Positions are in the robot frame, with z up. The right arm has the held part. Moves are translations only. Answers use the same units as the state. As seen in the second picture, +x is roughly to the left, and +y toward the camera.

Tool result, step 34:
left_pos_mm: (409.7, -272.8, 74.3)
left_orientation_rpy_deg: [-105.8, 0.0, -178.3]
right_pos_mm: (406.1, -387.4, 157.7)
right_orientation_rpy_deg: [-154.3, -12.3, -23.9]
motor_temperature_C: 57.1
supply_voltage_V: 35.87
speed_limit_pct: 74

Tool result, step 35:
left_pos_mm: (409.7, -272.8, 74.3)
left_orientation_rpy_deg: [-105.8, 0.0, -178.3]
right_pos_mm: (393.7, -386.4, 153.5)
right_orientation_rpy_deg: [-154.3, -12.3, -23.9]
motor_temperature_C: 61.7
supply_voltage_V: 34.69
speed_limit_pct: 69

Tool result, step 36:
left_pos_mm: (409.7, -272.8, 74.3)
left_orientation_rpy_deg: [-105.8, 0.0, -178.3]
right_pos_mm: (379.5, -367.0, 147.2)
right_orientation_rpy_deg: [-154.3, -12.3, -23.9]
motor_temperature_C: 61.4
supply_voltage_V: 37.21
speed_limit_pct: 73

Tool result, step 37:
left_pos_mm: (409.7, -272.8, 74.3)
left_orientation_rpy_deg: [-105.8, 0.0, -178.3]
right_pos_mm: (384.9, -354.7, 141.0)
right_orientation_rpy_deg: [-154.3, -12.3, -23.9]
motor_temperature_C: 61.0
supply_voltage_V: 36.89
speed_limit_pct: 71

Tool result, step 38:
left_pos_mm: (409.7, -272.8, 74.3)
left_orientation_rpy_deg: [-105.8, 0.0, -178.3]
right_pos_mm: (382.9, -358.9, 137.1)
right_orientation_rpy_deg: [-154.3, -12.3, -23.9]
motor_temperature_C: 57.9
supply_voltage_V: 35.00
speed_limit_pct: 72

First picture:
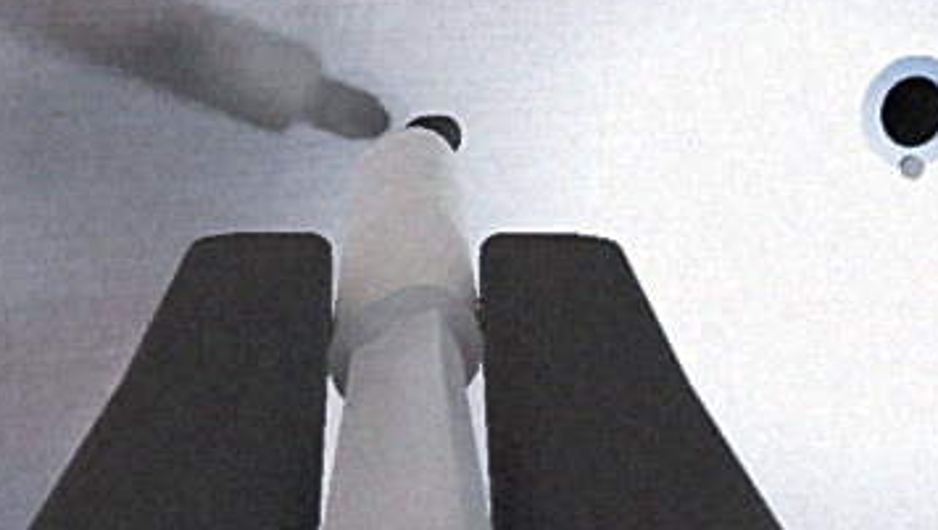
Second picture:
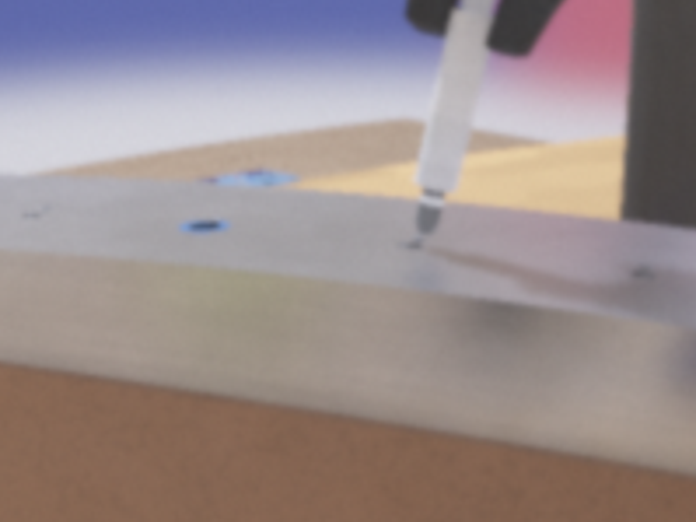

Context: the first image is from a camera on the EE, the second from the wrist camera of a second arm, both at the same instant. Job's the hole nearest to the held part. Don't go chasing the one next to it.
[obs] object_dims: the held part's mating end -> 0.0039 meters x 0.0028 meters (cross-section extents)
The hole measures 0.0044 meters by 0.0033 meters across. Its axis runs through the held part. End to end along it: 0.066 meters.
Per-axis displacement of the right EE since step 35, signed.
(-10.8, 27.5, -16.4)
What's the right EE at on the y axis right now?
-358.9
